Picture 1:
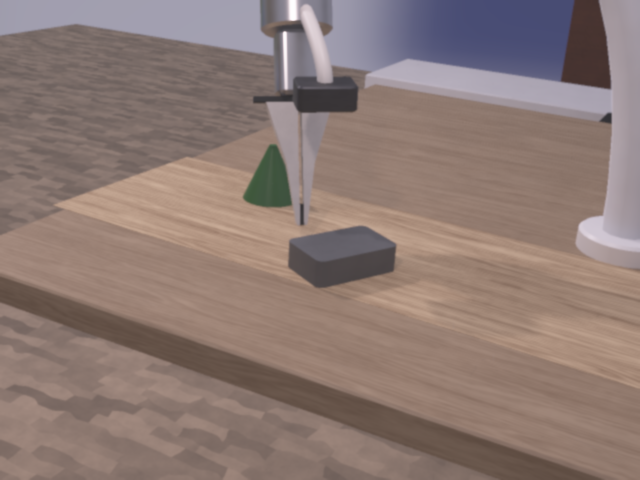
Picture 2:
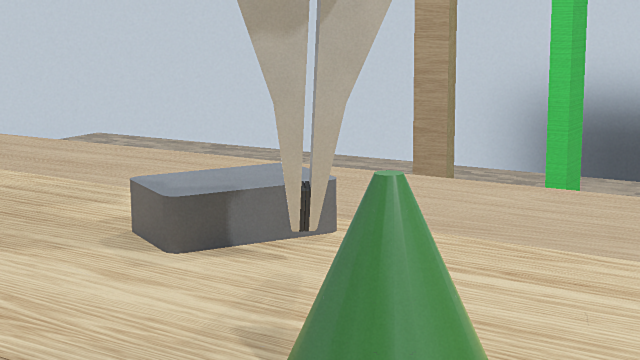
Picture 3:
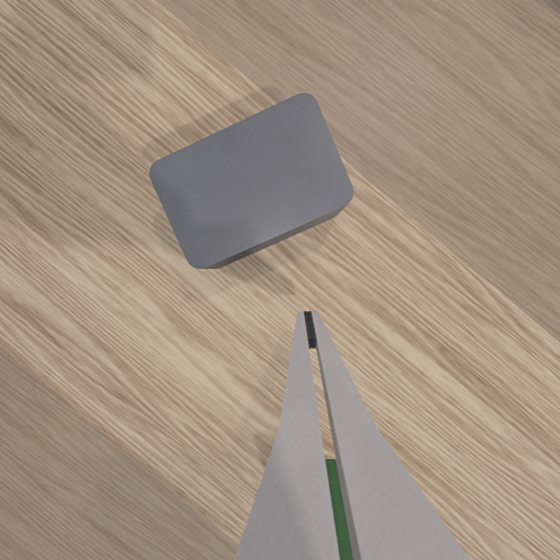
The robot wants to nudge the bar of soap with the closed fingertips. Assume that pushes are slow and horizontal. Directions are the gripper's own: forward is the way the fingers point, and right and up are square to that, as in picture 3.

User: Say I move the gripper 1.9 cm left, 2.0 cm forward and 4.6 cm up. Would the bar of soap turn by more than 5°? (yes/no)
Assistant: no

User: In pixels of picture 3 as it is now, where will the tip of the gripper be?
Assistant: [266, 219]

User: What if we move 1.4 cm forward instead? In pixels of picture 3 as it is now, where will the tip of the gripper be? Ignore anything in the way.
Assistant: [304, 301]
